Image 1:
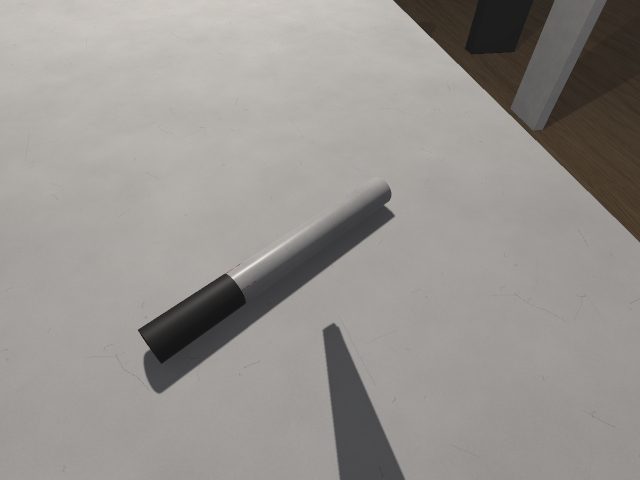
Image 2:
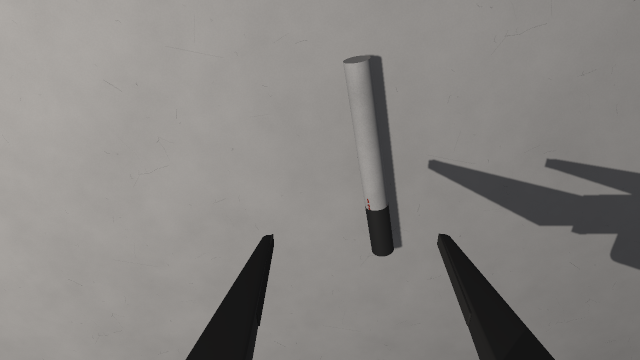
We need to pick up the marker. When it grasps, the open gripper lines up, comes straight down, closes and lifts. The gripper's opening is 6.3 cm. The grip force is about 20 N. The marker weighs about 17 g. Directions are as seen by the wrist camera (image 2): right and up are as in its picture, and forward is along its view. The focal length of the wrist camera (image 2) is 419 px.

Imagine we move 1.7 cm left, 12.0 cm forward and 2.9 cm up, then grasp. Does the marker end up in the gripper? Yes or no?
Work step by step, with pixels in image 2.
Open fingertips: [268, 171] and [362, 170]
Their height above the table: 0.5 cm
Way in: a finger hits the marker at [367, 175].
Answer: No
